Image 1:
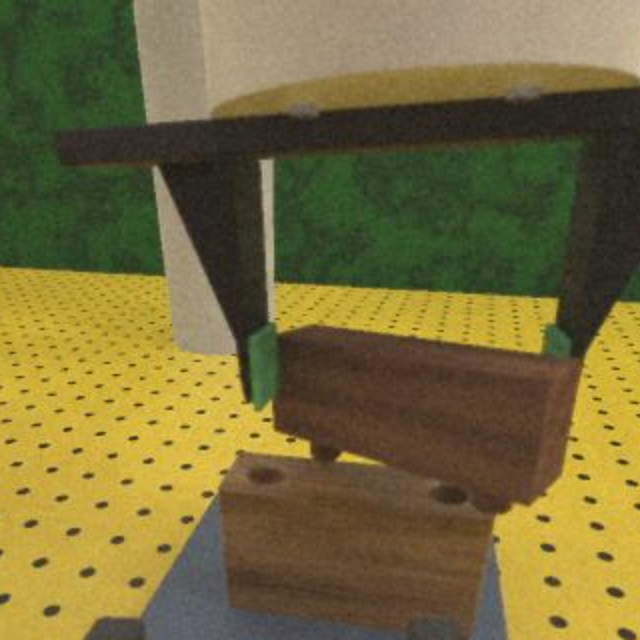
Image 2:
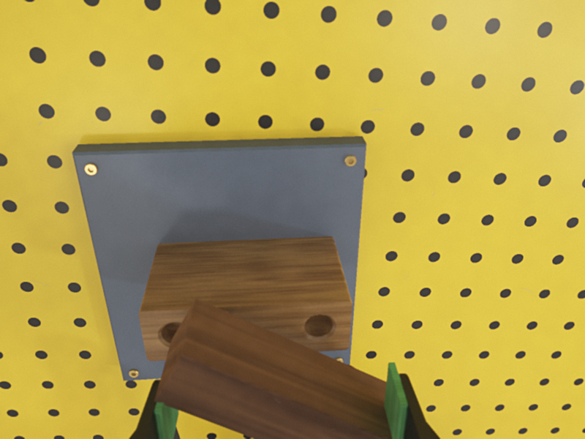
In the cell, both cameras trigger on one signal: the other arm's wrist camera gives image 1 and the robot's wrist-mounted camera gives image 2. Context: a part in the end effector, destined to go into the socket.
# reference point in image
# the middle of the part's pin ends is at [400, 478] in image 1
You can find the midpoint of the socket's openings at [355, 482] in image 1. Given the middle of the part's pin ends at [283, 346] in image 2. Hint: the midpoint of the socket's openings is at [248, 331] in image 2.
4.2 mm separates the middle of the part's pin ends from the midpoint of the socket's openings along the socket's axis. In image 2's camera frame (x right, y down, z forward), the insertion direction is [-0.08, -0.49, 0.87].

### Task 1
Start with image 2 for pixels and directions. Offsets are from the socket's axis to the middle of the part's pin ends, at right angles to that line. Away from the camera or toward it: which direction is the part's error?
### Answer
Away from the camera.
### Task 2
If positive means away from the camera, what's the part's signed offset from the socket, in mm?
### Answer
+3 mm
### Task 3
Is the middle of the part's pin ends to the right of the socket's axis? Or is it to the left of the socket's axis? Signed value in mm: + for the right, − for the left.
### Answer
11
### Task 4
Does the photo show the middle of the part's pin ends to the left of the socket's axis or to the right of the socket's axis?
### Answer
Right
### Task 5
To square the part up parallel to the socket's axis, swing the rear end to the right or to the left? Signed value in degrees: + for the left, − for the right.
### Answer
-2.7
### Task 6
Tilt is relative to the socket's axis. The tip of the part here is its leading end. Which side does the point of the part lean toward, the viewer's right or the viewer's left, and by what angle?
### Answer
The viewer's right, 2.7°
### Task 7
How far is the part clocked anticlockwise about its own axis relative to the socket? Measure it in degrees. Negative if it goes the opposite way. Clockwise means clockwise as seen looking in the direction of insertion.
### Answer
-29.8
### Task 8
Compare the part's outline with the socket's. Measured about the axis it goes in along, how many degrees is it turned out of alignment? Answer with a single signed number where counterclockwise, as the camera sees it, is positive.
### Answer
-29.8 degrees
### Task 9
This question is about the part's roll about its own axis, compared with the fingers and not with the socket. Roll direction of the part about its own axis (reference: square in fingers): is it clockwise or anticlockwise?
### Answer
Clockwise
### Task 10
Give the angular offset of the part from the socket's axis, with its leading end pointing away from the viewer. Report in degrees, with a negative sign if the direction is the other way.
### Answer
4.3
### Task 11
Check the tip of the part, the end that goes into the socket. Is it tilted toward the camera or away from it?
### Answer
Away from it
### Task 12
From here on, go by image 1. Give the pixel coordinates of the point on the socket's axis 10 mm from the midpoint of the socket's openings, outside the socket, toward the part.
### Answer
[357, 446]
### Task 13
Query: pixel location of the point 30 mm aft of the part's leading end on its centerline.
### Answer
[405, 350]
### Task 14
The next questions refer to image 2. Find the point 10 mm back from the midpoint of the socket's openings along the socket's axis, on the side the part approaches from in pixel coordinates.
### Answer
[248, 354]
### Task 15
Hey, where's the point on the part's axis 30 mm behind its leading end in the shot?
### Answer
[285, 422]
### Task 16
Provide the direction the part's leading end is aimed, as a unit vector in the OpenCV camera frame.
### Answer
[-0.03, -0.43, 0.90]
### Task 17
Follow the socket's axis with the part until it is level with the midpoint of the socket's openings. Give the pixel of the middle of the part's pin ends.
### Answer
[282, 337]
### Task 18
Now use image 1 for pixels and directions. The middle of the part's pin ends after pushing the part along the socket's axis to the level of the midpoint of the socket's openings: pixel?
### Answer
[398, 493]
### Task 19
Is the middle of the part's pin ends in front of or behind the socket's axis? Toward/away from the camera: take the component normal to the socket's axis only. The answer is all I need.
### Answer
In front
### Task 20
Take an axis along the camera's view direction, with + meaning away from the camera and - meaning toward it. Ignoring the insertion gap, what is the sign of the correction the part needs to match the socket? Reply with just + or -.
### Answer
+
